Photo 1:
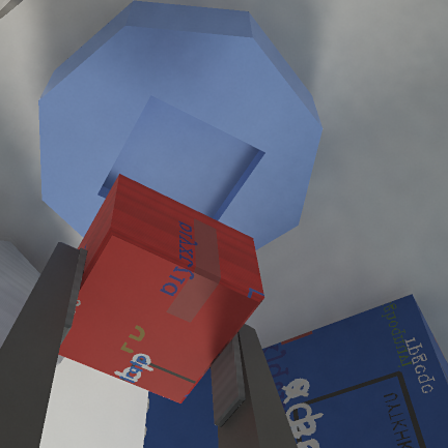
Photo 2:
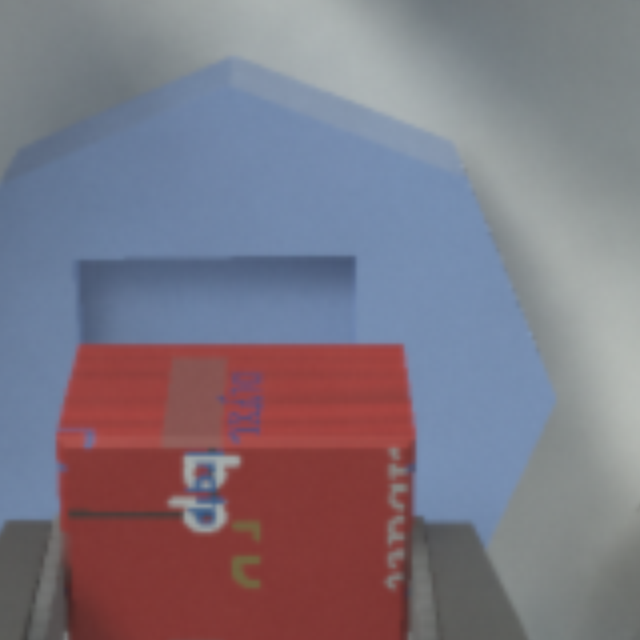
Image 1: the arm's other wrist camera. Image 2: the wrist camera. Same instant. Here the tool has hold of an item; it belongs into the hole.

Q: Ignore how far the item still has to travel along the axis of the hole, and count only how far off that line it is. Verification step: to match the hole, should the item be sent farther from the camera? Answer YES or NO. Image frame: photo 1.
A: NO
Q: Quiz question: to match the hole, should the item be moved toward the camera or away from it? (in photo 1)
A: Toward it
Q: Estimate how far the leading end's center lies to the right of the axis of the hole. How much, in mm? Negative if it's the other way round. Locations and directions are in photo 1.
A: -3.9
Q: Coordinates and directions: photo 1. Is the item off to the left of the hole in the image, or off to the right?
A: It's off to the left.
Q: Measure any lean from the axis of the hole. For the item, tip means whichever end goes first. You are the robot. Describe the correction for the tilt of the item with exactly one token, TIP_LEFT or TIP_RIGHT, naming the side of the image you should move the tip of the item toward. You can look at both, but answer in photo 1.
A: TIP_RIGHT
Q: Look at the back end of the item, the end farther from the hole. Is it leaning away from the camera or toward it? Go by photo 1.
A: Toward it
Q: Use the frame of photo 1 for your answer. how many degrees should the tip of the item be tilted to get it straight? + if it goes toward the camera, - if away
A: +4°
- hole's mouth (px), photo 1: (178,174)
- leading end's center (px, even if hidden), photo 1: (152,259)
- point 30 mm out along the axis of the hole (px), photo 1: (173,250)
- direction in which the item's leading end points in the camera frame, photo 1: [0.03, -0.53, 0.85]
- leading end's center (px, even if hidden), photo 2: (242,484)
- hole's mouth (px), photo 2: (218,390)
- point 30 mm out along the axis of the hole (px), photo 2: (208,500)
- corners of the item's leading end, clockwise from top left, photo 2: (88,347), (394,348), (386,612), (100,612)
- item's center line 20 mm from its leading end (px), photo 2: (237,595)
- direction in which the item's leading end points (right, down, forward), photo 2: [-0.03, -0.47, 0.88]
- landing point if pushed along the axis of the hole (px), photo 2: (247,368)
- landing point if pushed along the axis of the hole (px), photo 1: (162,176)
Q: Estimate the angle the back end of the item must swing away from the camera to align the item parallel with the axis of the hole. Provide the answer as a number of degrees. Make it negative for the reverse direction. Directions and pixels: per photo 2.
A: -4
